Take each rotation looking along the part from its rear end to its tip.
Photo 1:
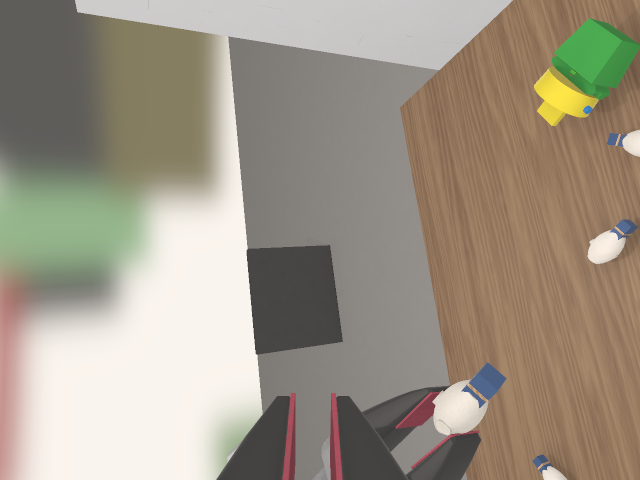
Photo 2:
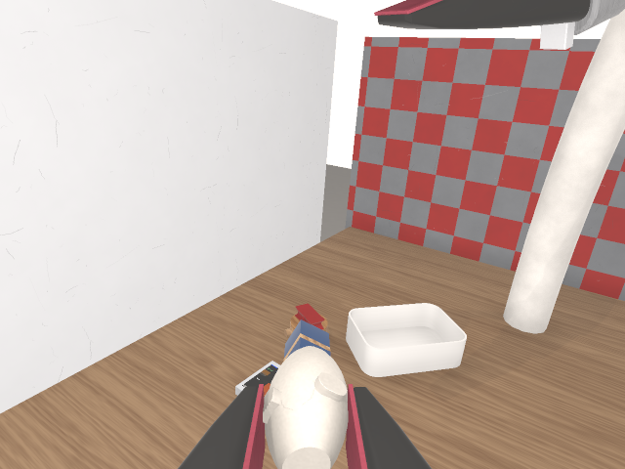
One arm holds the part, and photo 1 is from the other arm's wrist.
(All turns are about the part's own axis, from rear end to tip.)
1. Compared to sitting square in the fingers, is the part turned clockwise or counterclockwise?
clockwise
